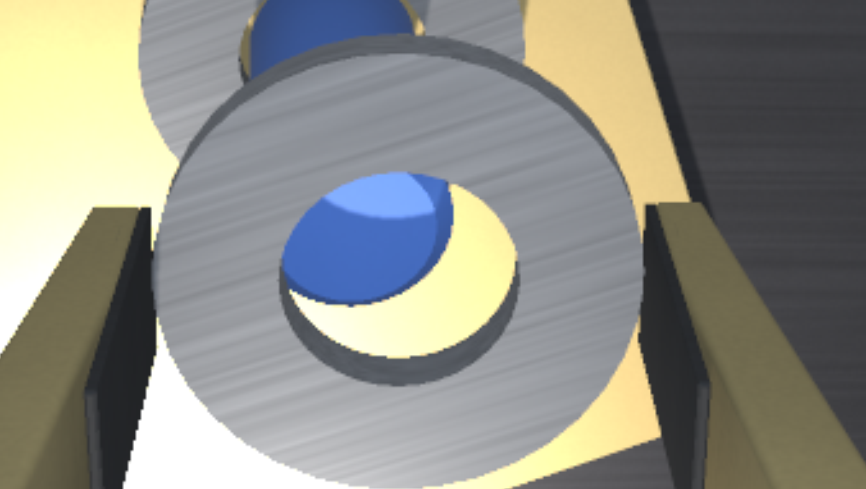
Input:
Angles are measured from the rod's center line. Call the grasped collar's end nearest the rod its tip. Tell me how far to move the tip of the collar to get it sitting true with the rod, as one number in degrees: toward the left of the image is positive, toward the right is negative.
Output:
4°

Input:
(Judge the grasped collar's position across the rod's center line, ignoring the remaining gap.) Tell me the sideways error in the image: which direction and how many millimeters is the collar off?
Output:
Right, 4.2 mm

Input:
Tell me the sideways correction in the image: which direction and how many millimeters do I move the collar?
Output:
Left, 4.2 mm

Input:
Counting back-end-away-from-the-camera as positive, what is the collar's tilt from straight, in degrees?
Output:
-4 degrees
